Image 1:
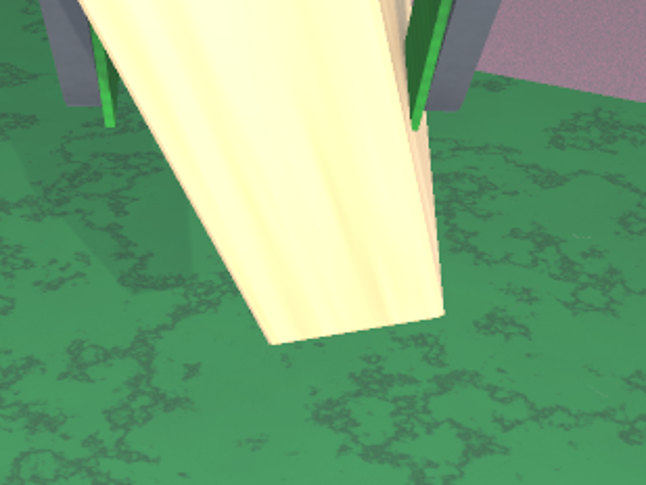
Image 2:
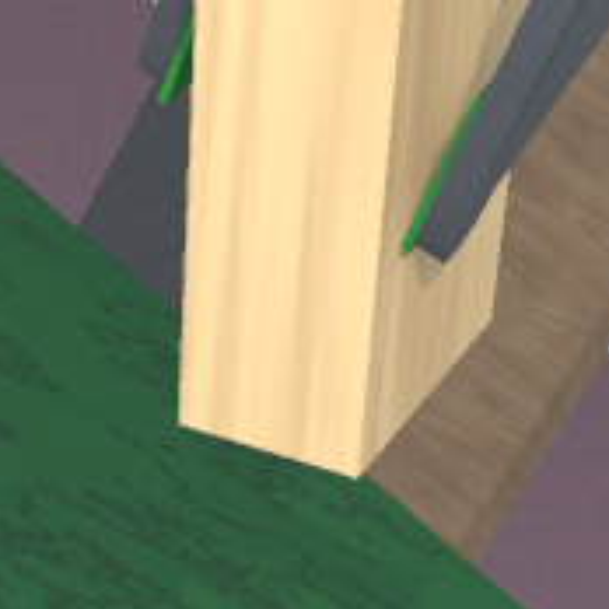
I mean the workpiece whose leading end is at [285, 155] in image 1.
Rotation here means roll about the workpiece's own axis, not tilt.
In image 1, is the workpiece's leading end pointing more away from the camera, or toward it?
toward
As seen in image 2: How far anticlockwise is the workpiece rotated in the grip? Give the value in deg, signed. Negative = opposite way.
19
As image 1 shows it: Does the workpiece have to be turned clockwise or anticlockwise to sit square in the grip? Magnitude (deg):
clockwise, 19°
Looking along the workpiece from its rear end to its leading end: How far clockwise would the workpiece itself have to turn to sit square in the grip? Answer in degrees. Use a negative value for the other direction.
-19
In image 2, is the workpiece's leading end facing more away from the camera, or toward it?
toward
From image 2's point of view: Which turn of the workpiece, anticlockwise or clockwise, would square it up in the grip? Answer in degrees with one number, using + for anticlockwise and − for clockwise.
-19
